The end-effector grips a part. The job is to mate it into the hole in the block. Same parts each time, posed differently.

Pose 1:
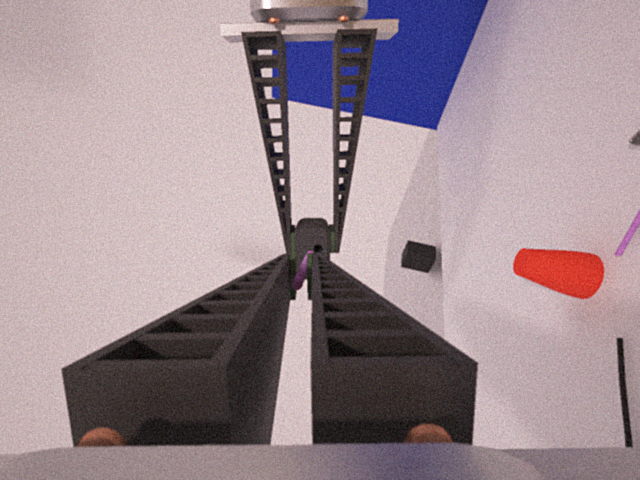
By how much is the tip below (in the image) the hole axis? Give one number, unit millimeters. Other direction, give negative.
+1
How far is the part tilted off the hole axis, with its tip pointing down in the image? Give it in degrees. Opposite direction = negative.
+3.3
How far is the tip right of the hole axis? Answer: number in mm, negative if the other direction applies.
-4
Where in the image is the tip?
[310, 254]
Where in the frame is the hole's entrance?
[318, 248]

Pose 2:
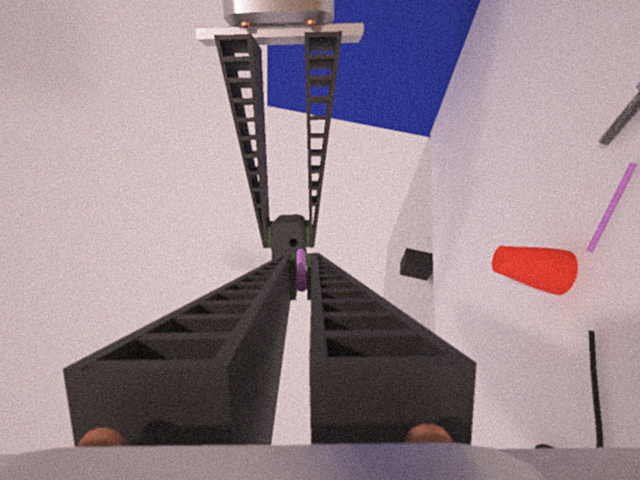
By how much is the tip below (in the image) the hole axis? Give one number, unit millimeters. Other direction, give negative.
+2
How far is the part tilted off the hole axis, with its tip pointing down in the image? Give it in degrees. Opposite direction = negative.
+0.3
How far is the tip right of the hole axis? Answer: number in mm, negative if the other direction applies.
+5
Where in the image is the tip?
[300, 252]
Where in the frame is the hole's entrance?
[293, 242]

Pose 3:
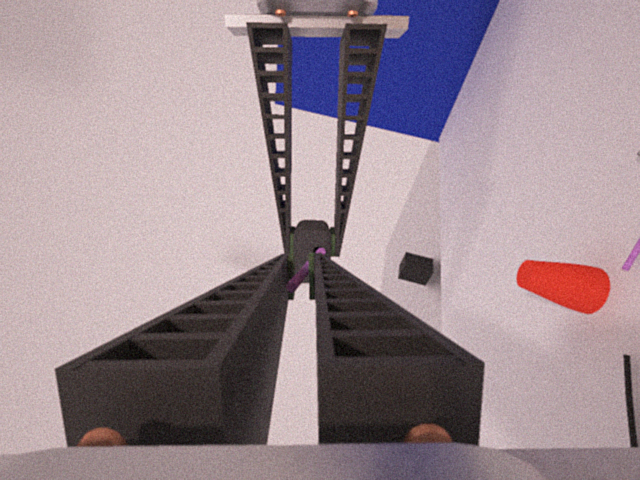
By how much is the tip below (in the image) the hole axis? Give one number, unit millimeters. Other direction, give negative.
-1
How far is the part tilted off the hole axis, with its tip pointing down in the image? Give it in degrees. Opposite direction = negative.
-0.6
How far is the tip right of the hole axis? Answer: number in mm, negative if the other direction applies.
+2
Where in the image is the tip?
[321, 251]
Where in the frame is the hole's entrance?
[317, 251]

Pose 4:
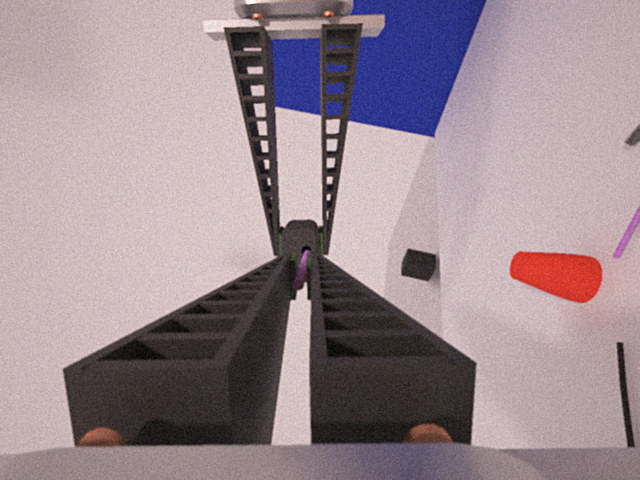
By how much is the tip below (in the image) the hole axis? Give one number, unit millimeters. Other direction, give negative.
+1
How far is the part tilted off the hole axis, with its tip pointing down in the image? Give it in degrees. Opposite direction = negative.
+1.8
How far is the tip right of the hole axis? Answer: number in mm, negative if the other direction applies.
+1
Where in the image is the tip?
[307, 254]
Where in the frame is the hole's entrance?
[306, 250]

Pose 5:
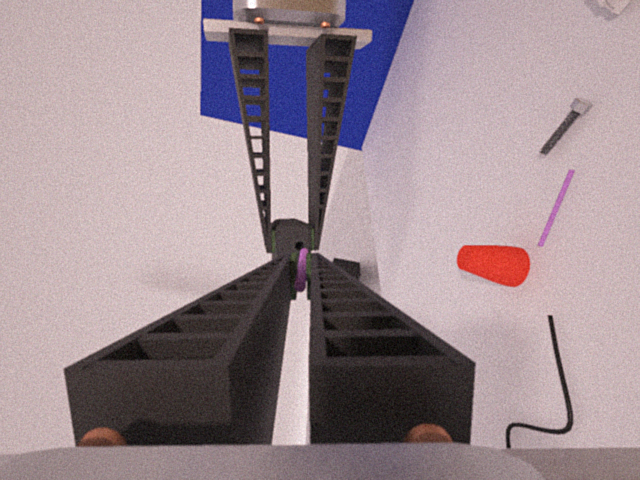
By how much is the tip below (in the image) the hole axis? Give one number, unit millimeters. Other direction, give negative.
+1
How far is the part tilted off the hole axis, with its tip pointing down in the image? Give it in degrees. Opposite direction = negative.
-2.1
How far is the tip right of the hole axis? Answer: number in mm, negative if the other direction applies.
0
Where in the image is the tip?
[304, 252]
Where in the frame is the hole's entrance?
[299, 246]

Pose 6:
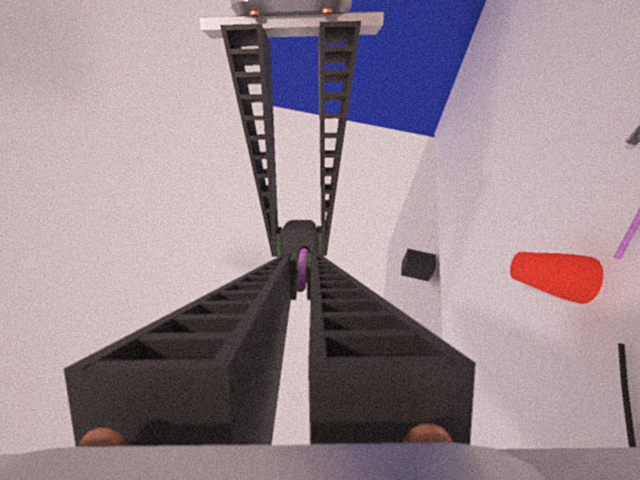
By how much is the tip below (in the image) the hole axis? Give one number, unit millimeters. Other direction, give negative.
0
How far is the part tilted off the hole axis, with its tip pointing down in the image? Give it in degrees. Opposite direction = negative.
0.0
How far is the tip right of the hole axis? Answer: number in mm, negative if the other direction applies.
0
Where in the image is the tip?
[304, 252]
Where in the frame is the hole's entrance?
[304, 251]

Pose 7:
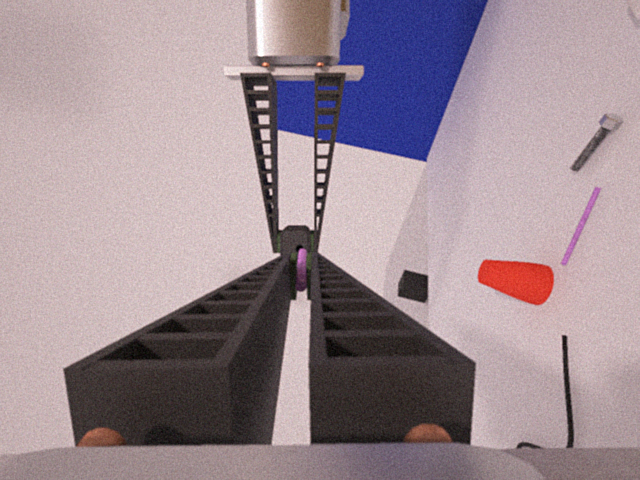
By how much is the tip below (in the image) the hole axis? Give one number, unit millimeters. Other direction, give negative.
-5
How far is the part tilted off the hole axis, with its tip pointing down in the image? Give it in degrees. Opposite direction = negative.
-3.0
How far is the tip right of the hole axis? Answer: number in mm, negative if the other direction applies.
+4
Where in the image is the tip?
[302, 252]
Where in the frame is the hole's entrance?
[299, 248]

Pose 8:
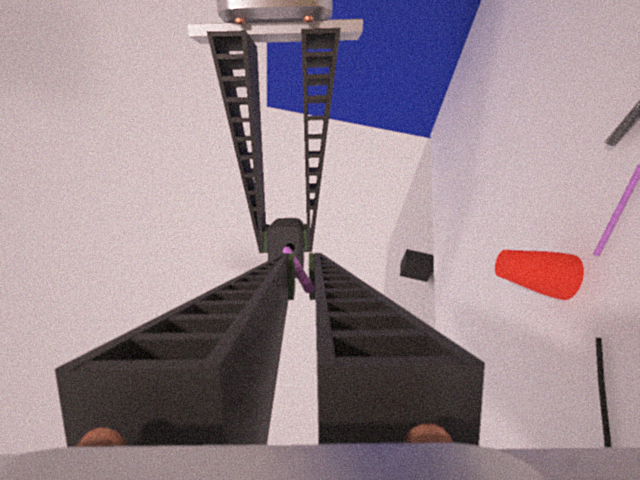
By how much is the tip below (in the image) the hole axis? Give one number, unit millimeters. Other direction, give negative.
-1
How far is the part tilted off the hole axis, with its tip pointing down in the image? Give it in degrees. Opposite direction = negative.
-1.5
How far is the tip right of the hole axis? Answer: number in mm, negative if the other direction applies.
-1
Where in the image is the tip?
[286, 250]
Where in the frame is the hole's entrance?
[290, 247]
